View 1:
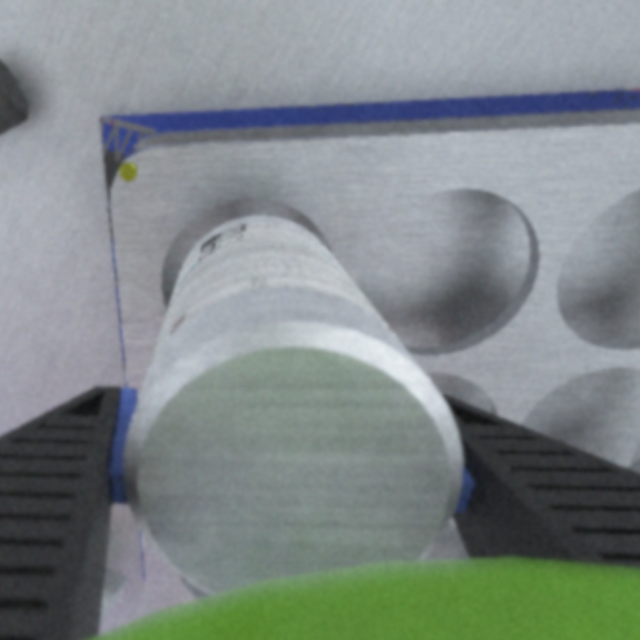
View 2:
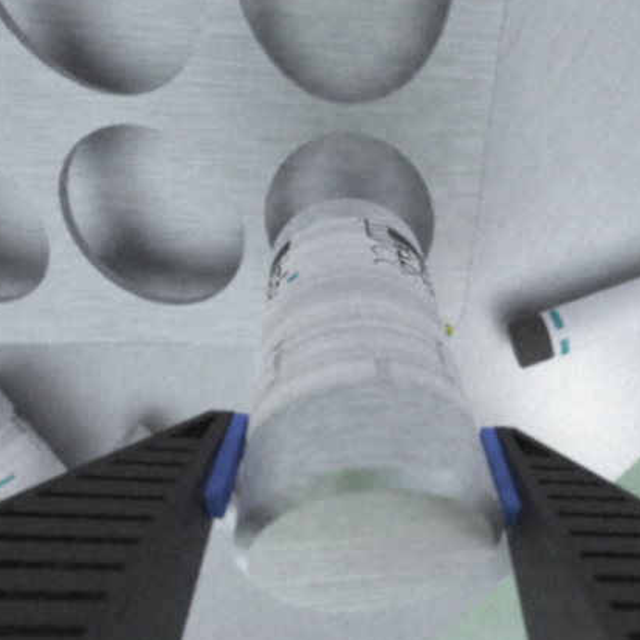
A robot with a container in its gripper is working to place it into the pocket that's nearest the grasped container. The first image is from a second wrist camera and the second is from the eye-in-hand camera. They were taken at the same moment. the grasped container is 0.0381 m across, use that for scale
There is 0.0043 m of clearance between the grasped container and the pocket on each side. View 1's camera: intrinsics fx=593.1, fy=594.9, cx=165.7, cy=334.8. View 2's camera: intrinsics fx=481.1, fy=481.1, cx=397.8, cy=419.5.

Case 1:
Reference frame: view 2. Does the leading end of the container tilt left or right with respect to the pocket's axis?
Left
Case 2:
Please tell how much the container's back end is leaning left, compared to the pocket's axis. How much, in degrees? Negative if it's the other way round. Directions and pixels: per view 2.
-4
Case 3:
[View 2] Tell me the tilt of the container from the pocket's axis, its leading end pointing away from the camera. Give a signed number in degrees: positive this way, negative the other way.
-7
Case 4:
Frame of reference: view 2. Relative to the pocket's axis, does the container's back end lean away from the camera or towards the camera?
Away
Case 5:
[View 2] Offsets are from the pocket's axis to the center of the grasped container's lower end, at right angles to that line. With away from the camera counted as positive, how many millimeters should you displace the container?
-5 mm
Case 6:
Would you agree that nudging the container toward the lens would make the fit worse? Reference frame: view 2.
No
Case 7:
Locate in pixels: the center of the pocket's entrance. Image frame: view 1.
(247, 284)
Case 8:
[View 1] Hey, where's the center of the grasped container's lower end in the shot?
(257, 295)
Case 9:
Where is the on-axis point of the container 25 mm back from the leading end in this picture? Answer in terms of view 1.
(262, 329)
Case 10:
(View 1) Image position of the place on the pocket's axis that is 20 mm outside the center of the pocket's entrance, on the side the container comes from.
(254, 316)
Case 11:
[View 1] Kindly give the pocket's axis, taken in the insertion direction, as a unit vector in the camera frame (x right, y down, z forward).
[0.03, -0.45, 0.89]
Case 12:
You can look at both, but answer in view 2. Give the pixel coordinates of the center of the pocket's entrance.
(350, 229)
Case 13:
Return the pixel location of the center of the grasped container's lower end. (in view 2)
(348, 272)
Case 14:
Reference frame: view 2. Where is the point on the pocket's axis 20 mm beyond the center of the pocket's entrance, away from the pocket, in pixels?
(349, 254)
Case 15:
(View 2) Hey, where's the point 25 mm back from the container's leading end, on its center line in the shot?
(353, 330)
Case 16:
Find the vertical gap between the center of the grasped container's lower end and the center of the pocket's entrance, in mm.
19
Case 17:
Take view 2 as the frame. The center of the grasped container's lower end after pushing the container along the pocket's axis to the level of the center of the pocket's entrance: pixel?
(349, 246)
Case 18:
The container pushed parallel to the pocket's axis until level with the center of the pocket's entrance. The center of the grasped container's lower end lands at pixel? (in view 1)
(249, 267)
